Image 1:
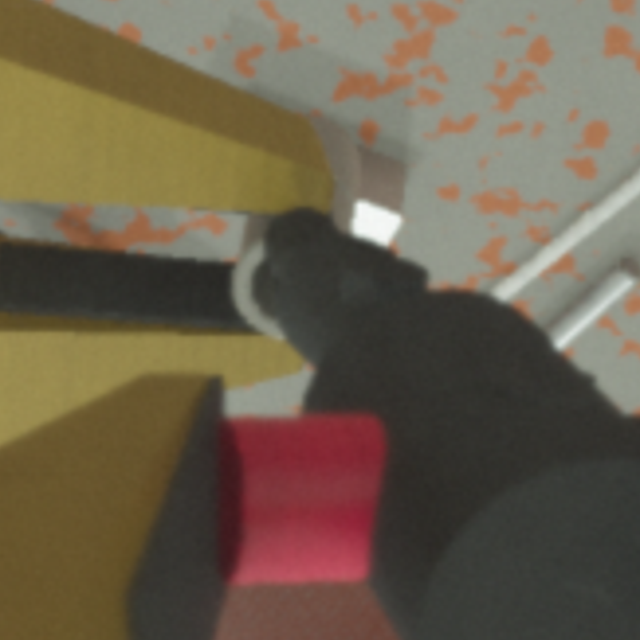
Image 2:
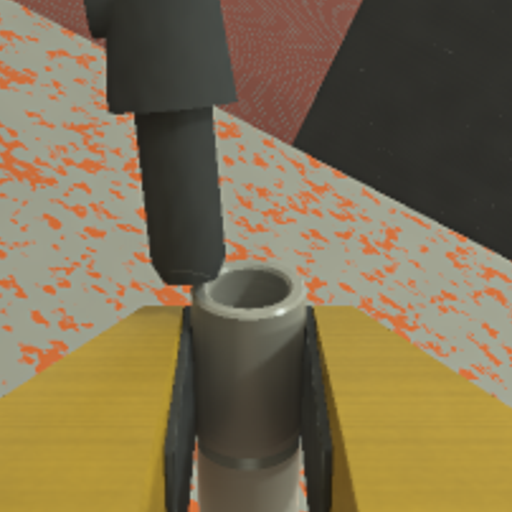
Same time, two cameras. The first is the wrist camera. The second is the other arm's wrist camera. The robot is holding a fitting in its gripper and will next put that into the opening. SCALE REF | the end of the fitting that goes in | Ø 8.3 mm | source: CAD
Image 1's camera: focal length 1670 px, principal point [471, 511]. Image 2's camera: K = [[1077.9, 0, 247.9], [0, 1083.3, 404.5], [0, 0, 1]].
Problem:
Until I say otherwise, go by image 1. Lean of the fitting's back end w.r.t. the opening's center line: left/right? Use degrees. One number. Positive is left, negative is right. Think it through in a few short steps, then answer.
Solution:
Tip at [295, 237]
50 mm back along its center line: [448, 438]
If it were straight, that would be at [262, 471]
The difference has a component of 179.9 px right
At about 12.27 px/mm, that's 179.9 / 12.27 = 14.7 mm
Its back end leans asin(14.7 / 50) = 17° that way, so its tip points left
Answer: -17
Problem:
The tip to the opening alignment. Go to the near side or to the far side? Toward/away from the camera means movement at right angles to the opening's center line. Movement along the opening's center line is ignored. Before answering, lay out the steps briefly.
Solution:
Image 1: tip at [295, 237], opening at [292, 288]
Image 2: tip at [190, 279], opening at [248, 285]
Let g be the gap along the axis, d the offset away from image 1's camera, and s the offset to the right in image 1
s ≈ -0.4 mm
In image 1 it looks -5.5 mm out along the axis: 0.41 g + 0.91 d = -5.5
In image 2 it looks 0.7 mm out along the axis: 0.87 g + 0.5 s = 0.7
Solving: g = 1.0 mm, d = -6.5 mm
Answer: Far side
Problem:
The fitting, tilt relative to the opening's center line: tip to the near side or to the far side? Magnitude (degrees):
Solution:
Far side, 5°
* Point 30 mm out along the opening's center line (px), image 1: [274, 418]
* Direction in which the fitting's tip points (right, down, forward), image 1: [-0.34, -0.47, 0.82]
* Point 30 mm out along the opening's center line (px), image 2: [248, 10]
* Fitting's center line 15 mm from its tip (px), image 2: [176, 140]
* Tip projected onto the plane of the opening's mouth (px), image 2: [190, 287]
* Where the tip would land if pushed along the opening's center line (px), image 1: [296, 233]
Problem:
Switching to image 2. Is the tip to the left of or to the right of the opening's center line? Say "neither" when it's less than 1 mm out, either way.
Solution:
Left
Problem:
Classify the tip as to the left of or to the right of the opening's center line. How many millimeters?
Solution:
Left, 6.4 mm
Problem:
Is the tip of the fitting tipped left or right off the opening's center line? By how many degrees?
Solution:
Right, 4°
